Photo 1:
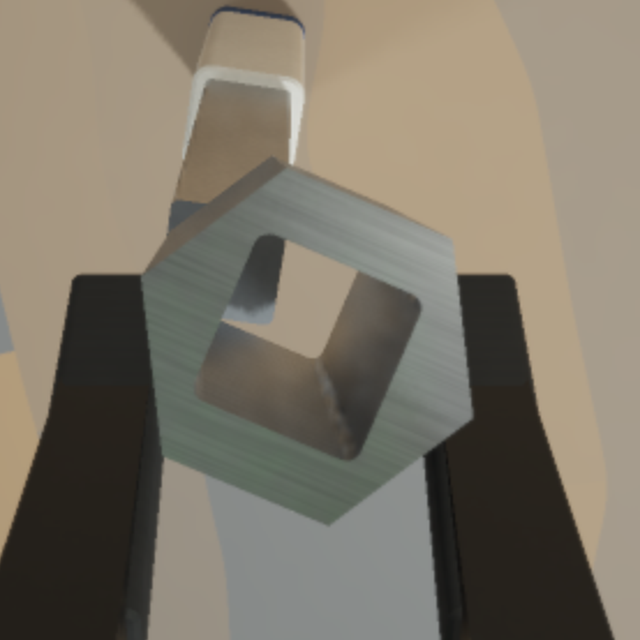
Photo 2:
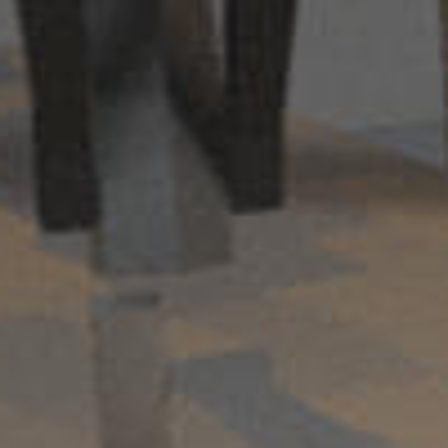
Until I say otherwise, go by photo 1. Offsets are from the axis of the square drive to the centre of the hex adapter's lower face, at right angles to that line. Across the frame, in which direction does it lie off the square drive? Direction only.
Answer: right
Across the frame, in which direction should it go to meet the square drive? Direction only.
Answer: left
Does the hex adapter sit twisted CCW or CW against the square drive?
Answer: It sits twisted 15° CW.
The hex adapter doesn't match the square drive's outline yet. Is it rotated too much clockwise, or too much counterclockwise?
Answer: It's rotated too much clockwise.
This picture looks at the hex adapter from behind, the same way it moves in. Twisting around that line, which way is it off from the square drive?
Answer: Clockwise.
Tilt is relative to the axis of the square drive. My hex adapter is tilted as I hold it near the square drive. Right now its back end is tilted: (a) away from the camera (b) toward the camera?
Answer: b
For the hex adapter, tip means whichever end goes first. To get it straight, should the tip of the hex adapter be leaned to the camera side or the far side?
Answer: Lean it 14° to the camera side.
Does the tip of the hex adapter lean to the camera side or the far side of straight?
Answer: It leans to the far side, by 14°.
